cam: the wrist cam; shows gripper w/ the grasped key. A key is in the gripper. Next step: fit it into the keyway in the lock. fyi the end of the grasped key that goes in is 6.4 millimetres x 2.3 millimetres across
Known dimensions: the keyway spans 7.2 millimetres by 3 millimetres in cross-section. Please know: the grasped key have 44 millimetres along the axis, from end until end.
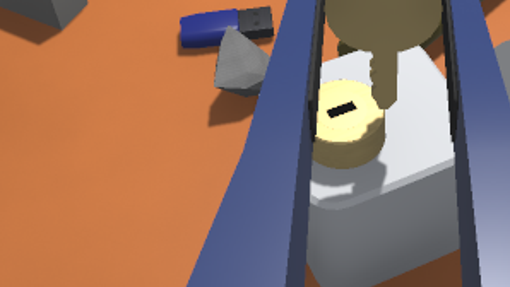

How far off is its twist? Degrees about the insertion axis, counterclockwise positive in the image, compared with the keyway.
-26
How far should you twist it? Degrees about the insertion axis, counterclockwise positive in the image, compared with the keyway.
+26
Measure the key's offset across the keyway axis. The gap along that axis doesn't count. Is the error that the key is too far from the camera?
No
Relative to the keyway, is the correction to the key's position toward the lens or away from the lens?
Away from the lens
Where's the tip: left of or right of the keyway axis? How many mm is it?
Right, 10.1 mm
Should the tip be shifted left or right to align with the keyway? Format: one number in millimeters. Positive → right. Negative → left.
-10.1
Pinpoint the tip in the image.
[383, 106]
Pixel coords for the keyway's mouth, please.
[341, 109]
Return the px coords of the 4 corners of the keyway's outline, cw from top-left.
[325, 110], [352, 100], [357, 109], [330, 119]
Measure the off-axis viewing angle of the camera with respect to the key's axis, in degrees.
44°
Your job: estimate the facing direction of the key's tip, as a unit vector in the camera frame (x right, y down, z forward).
[0.00, 0.78, 0.62]
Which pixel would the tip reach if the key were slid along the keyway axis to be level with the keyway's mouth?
[383, 115]
